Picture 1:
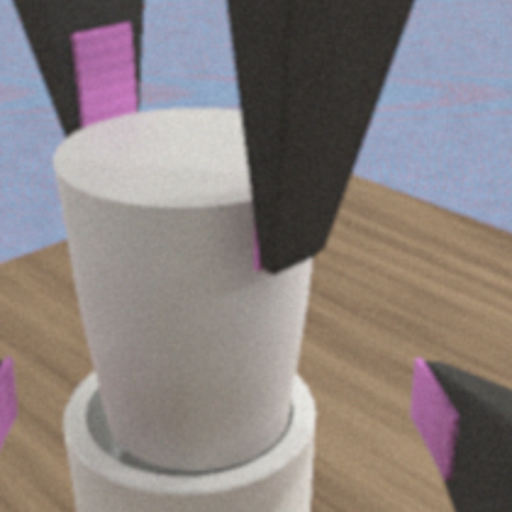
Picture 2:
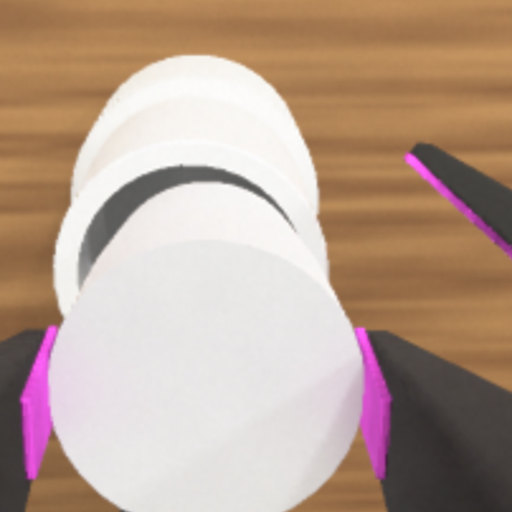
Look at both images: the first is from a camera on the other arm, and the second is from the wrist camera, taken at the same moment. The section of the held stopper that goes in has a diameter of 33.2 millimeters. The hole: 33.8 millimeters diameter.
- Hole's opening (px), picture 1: (190, 407)
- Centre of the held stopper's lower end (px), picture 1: (198, 410)
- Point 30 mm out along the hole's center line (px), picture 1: (182, 240)
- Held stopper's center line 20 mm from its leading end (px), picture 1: (194, 302)
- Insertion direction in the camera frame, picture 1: [0.00, 0.81, 0.59]
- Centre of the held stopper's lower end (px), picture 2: (206, 279)
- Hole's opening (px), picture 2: (191, 277)
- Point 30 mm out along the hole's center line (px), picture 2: (188, 348)
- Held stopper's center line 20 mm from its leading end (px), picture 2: (206, 324)
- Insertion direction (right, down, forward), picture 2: [-0.03, -0.37, 0.93]
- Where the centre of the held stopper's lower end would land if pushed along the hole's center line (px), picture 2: (206, 278)
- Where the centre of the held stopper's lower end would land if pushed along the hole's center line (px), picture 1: (198, 414)
